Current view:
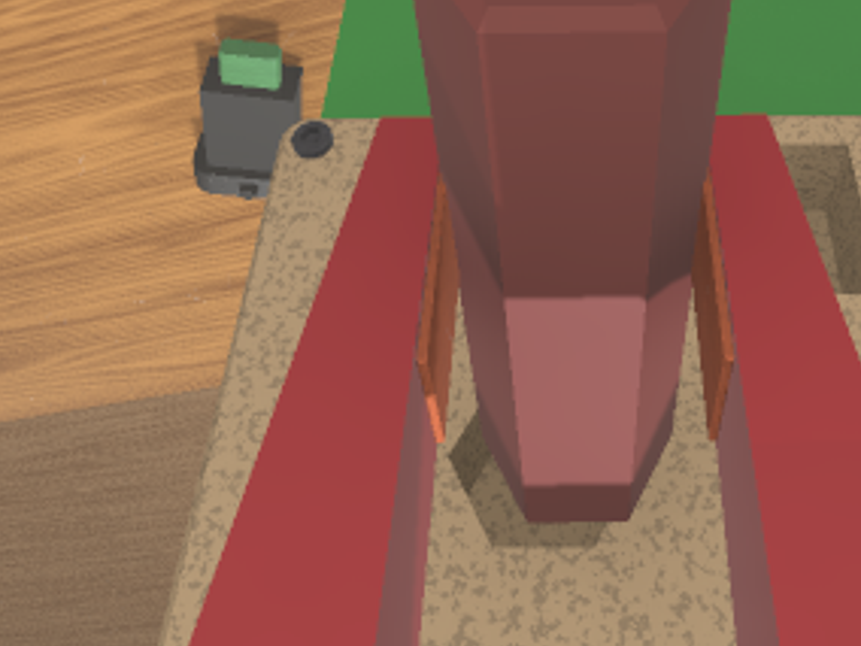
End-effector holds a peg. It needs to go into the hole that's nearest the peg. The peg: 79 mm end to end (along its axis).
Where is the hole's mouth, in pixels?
(544, 455)
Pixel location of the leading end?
(577, 439)
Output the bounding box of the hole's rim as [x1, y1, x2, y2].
[452, 372, 636, 548]
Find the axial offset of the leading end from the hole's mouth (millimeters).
0.9
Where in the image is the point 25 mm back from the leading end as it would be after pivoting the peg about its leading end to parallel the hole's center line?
(577, 348)
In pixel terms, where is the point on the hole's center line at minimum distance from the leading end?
(544, 452)
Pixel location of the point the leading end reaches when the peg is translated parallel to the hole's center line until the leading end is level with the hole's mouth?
(577, 442)
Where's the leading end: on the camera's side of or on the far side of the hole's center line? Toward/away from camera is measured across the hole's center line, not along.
Far side
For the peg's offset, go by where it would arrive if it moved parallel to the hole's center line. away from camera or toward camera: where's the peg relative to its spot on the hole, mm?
away from camera, 1.4 mm
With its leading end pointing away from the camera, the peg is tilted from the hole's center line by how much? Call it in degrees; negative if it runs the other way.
-4
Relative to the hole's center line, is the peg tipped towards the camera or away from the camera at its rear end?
Away
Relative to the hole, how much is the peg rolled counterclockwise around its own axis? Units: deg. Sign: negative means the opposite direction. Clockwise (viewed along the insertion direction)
0
